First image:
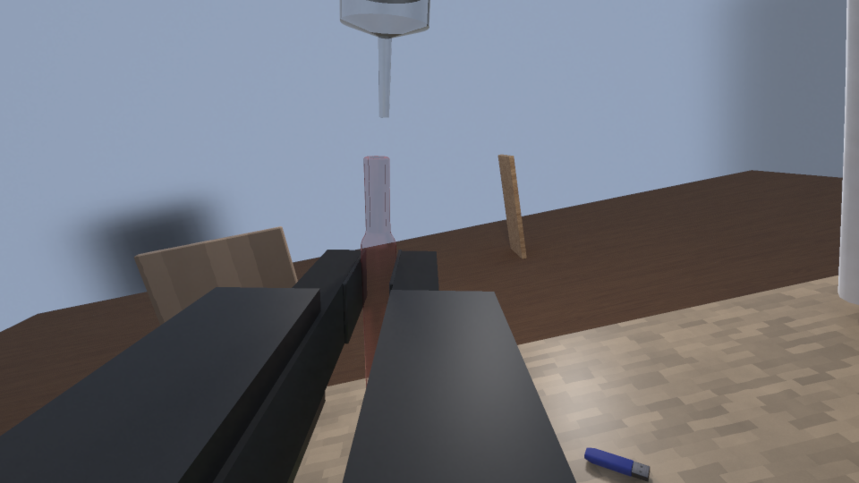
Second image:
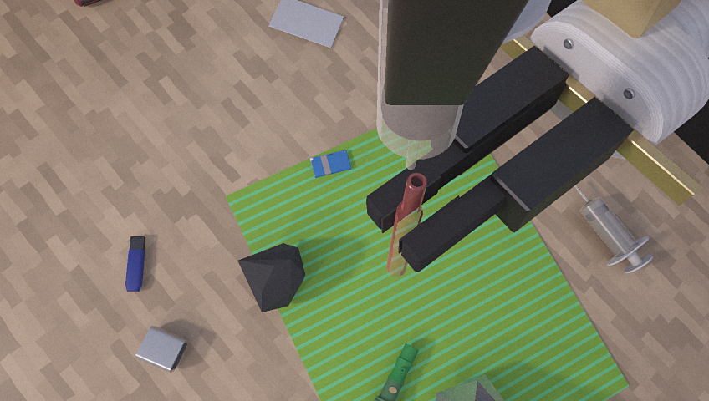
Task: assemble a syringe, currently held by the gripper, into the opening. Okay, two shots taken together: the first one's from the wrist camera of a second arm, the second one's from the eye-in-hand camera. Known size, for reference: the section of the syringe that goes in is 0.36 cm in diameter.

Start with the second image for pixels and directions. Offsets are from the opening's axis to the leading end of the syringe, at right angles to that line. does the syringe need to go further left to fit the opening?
no
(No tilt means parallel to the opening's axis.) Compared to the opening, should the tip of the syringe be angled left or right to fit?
Left.
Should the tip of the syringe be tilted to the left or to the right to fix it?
The tip should be tilted to the left.
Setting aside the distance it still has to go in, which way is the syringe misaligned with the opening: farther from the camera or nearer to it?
Nearer
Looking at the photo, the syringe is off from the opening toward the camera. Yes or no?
Yes
